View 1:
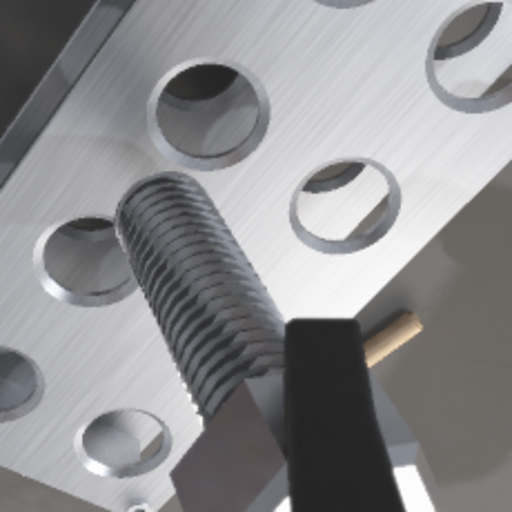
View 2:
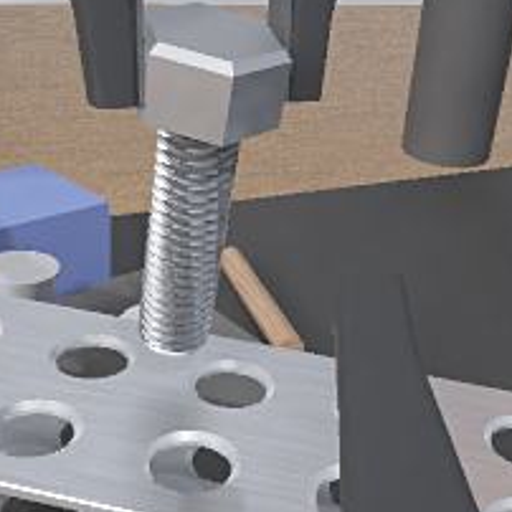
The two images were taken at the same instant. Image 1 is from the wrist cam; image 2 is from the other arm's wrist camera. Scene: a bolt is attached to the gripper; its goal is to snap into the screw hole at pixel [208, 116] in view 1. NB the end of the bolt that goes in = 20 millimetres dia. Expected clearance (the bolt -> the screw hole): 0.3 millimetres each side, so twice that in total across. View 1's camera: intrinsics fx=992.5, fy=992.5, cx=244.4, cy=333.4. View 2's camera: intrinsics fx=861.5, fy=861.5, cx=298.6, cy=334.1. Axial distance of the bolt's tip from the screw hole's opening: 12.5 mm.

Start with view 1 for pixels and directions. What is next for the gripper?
Tilt the bolt's rear end 12 degrees left, pivoting on its tip. Move the bolt 12.1 mm right and 12.8 mm toward the camera. Then slide it straight in.
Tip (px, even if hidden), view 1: (162, 213)
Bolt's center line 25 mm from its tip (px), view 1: (199, 284)
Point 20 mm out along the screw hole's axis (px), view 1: (219, 166)
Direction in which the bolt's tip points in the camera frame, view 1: [-0.32, -0.59, 0.74]
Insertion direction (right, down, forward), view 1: [-0.12, -0.62, 0.77]
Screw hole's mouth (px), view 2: (231, 383)
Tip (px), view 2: (173, 334)
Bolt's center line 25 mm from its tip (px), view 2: (182, 262)
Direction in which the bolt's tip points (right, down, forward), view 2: [-0.19, 0.75, 0.63]
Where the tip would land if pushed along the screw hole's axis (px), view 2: (172, 372)
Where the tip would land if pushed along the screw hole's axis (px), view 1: (158, 181)
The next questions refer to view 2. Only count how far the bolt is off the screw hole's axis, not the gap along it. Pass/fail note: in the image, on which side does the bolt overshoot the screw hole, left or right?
Left
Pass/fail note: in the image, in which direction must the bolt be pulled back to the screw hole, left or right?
Right
